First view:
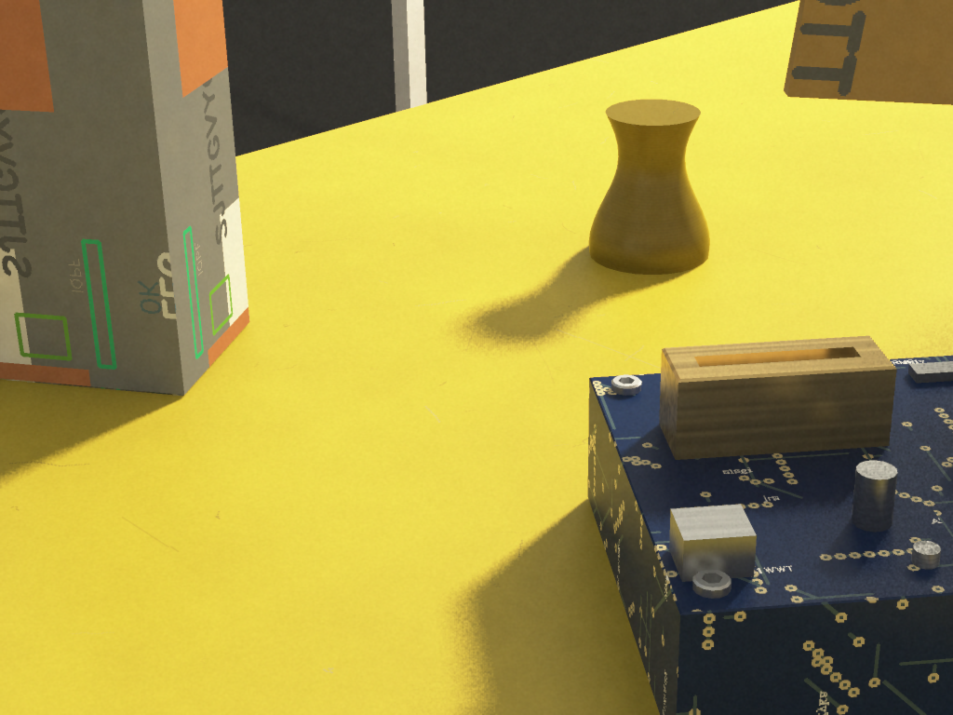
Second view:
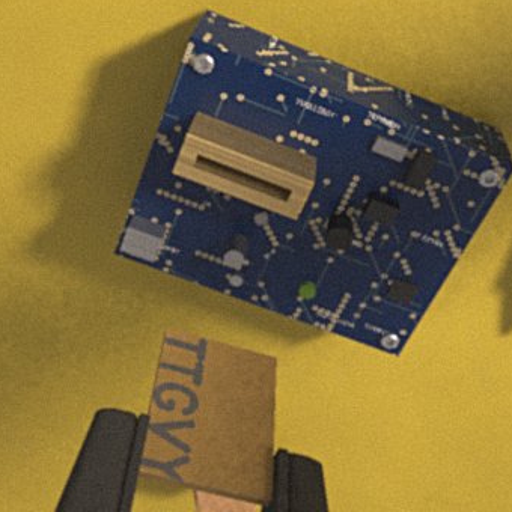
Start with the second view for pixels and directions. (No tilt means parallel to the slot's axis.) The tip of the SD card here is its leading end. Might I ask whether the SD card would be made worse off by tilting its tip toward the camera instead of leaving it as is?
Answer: Yes
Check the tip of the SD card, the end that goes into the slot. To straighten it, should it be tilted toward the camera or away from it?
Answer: Away from it
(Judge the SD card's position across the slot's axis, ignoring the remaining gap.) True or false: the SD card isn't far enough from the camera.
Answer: False
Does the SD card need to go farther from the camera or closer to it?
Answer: Closer to the camera, by 14 mm.
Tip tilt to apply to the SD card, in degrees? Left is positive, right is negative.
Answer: -5°
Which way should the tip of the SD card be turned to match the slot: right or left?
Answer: Right
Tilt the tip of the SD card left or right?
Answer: Right
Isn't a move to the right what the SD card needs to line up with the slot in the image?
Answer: No
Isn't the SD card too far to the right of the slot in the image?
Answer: Yes
